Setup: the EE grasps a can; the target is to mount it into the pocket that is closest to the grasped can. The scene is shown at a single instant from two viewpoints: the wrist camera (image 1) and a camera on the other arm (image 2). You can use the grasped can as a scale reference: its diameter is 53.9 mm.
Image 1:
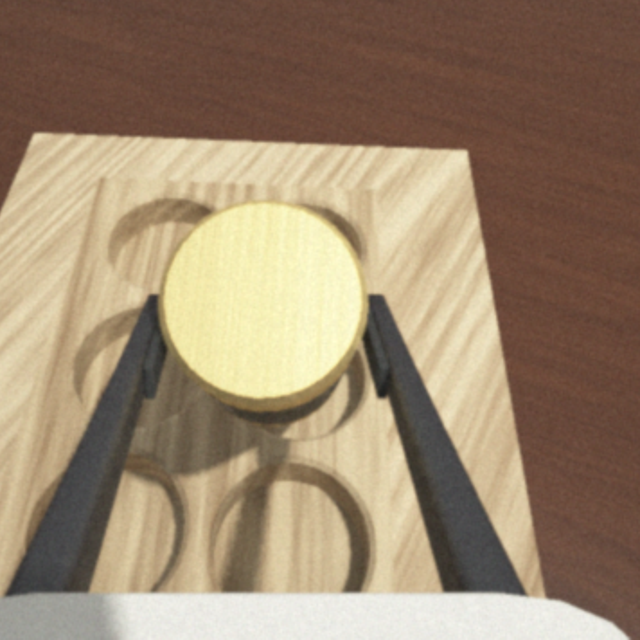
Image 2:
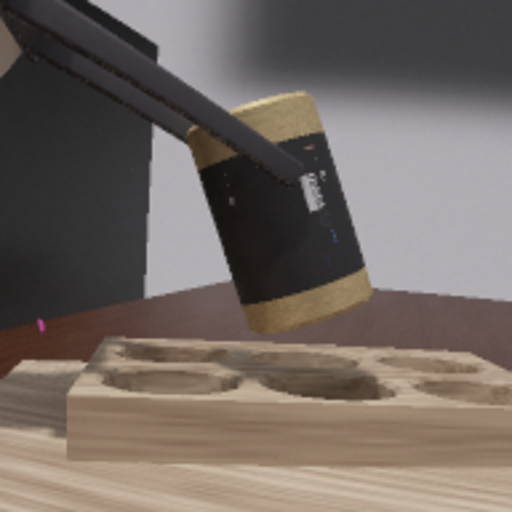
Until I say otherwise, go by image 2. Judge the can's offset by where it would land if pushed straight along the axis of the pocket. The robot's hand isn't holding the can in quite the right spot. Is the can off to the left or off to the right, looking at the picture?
It's off to the left.
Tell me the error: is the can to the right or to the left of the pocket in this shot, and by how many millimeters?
To the left, 9 millimeters
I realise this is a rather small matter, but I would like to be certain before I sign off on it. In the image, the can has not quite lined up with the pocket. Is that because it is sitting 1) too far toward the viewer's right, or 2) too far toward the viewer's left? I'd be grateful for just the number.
2
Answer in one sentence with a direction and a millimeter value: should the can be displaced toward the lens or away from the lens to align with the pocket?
It should be displaced 8 mm toward the lens.
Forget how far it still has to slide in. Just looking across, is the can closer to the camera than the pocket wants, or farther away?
farther away
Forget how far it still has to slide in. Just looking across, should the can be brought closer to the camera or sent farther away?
closer
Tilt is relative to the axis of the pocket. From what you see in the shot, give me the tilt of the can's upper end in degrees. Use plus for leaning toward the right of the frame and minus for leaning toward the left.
-21°
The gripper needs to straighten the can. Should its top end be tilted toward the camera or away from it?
away
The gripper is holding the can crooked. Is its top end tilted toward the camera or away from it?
toward
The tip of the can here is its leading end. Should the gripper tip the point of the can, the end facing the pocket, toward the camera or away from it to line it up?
Toward the camera
